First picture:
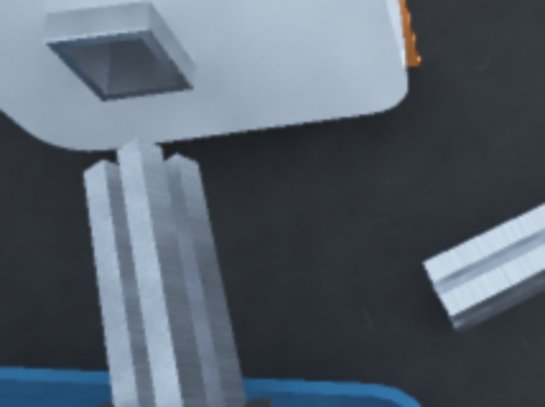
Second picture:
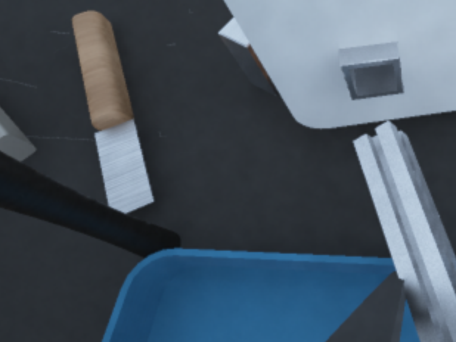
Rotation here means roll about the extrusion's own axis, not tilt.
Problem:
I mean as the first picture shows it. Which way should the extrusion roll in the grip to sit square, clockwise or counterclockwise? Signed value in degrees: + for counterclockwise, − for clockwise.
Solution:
-23
